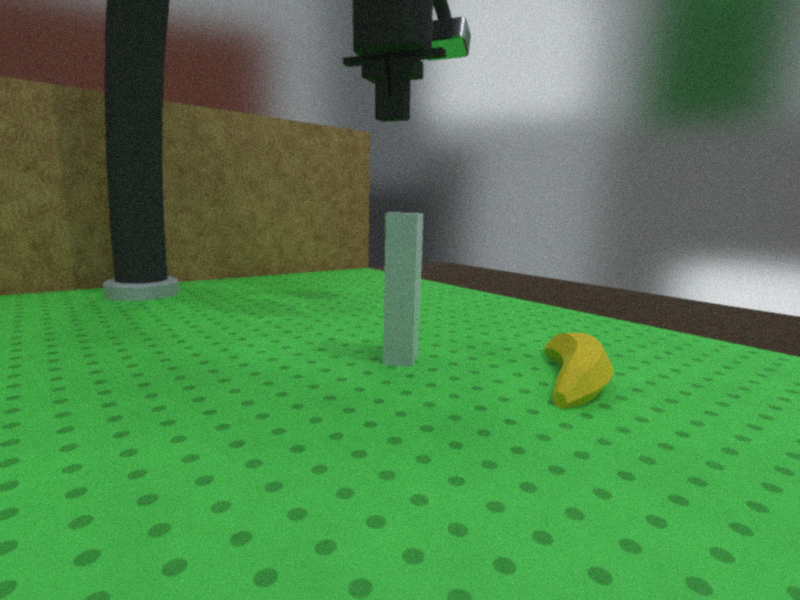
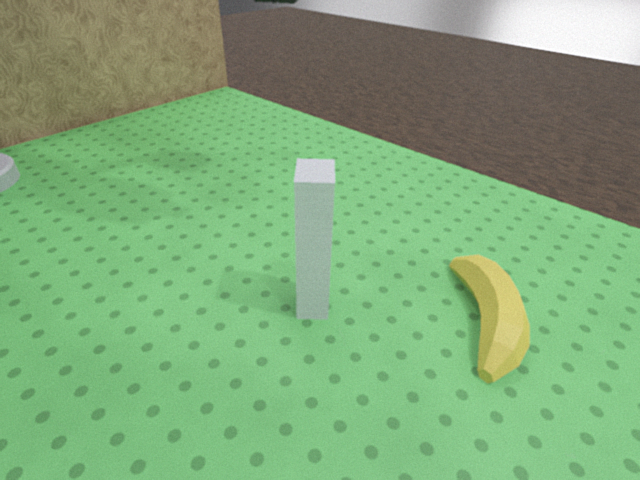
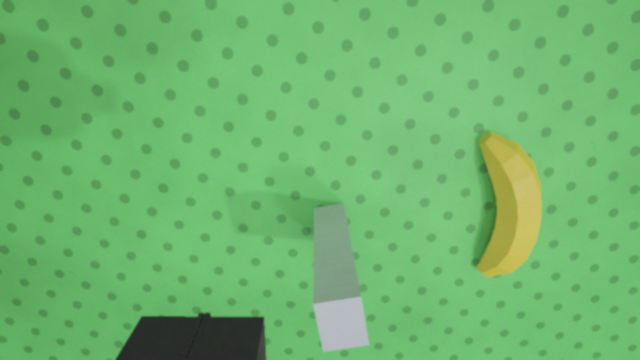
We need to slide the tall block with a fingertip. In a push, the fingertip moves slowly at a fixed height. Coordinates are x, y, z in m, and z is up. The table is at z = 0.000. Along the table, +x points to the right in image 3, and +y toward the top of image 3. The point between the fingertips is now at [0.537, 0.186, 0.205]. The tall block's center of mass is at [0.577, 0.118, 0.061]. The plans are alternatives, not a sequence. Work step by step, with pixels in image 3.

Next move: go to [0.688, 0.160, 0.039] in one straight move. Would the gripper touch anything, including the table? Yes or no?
Path of the gripper's tip: [208, 335] to [494, 192]
Height above the table: 0.205 m to 0.039 m
Nothing is in the way.
Answer: No

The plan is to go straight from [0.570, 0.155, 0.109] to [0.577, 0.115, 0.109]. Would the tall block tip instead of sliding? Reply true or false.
Center of mass: [335, 261]
Path: [328, 249] to [340, 314]
The push is 0.109 m up, and the edge of the base is 0.015 m past the center of mass.
Tipping takes table friction over about 0.1, and most tables have more.
Answer: true
